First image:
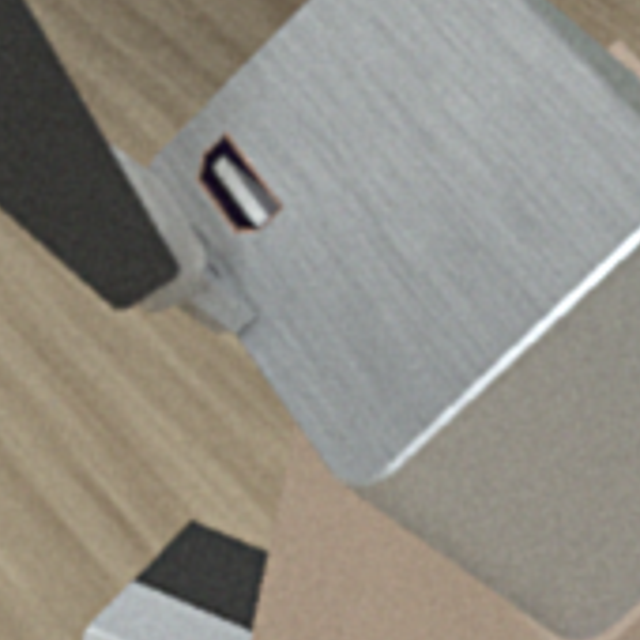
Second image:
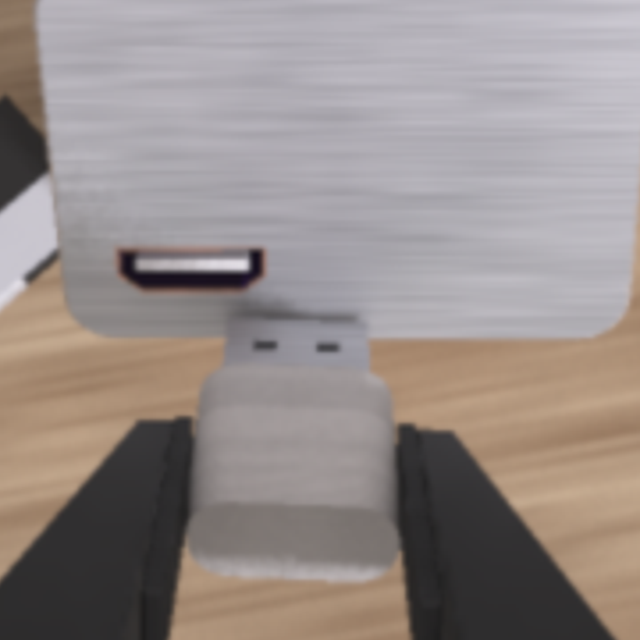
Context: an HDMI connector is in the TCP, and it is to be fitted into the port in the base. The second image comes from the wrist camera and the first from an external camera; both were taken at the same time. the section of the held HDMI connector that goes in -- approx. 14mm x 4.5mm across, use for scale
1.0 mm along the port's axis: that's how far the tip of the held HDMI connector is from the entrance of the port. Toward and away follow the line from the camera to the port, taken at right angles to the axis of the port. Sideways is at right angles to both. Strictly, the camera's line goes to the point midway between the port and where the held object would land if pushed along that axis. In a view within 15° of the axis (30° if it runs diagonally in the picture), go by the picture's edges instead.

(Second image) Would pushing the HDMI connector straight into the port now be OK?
Not yet. Roll the HDMI connector 2° anticlockwise, as seen from its rear end. Move the HDMI connector 11.1 mm to the left and 6.3 mm nearer to the camera. Then slide it straight in.
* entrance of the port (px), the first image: (235, 187)
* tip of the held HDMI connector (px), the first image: (215, 290)
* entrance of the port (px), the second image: (191, 270)
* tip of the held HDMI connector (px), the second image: (296, 336)
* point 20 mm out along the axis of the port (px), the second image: (171, 409)
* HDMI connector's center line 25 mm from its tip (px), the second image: (292, 530)
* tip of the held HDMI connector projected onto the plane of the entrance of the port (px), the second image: (297, 330)
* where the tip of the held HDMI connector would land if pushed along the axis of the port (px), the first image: (222, 295)
